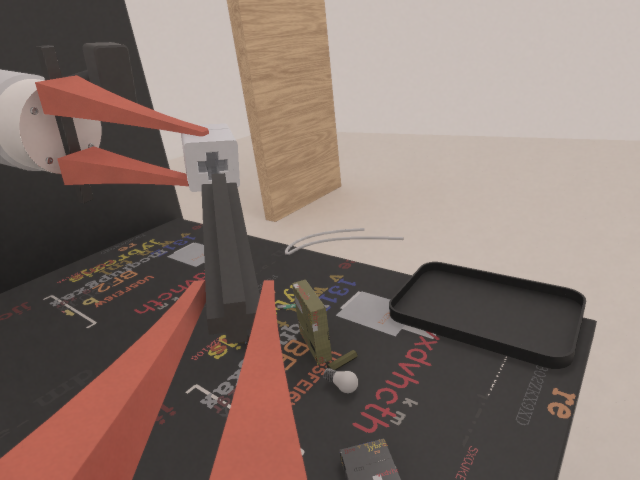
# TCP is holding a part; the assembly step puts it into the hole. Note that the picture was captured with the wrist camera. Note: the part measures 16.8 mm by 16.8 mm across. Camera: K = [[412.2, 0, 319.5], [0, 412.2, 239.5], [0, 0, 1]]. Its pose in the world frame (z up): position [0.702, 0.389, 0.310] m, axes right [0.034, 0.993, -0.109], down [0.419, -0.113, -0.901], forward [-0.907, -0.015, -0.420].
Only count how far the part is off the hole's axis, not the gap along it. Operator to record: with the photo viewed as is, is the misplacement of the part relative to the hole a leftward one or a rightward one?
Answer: Leftward
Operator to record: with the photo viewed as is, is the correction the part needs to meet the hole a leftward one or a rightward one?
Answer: Rightward
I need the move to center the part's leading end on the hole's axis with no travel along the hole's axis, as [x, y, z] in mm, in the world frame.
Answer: [-1.4, 1.3, -6.5]
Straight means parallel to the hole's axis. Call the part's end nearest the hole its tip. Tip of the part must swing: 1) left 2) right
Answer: 1
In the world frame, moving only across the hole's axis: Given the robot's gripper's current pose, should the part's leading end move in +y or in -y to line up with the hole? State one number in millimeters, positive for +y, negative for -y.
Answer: 1.3
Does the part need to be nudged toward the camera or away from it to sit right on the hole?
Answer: Away from it
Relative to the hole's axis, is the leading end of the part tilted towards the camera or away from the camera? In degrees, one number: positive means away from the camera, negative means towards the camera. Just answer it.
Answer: -1
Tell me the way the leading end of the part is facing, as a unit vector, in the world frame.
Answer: [-0.96, -0.20, 0.17]
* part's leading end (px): (219, 189)
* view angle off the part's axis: 26°
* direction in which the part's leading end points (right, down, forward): [-0.25, -0.54, 0.81]
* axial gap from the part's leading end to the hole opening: 48.4 mm
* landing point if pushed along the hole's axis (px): (208, 156)
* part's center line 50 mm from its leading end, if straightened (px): (236, 239)
